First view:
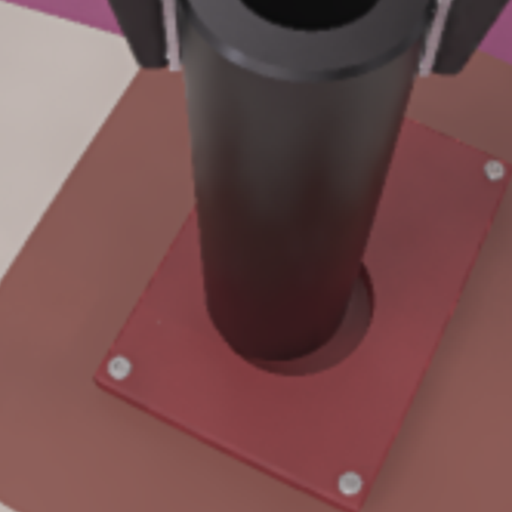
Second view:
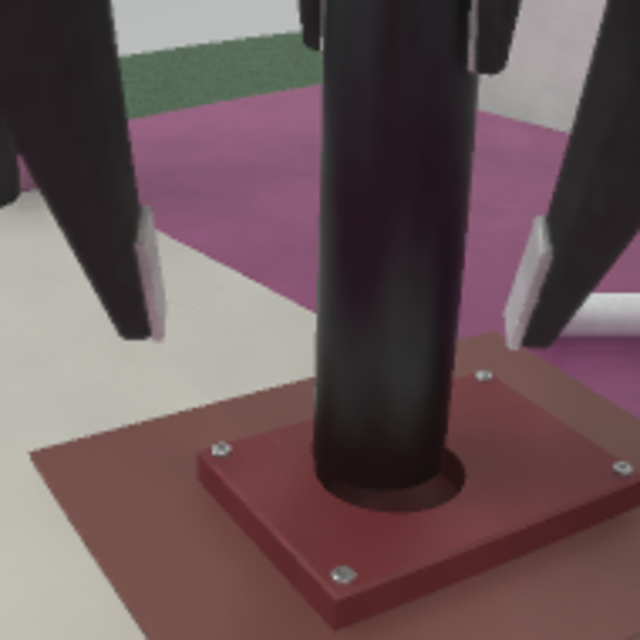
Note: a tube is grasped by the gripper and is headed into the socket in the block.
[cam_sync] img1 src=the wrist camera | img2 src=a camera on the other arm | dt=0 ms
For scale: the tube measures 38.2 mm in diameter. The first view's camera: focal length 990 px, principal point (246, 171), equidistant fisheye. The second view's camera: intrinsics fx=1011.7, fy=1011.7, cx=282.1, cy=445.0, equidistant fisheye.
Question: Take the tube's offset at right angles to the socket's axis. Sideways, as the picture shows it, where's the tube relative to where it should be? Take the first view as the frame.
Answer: Too far left
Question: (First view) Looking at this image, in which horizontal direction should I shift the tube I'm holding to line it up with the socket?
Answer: To the right.
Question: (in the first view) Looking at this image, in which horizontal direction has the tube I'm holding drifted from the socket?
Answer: To the left.
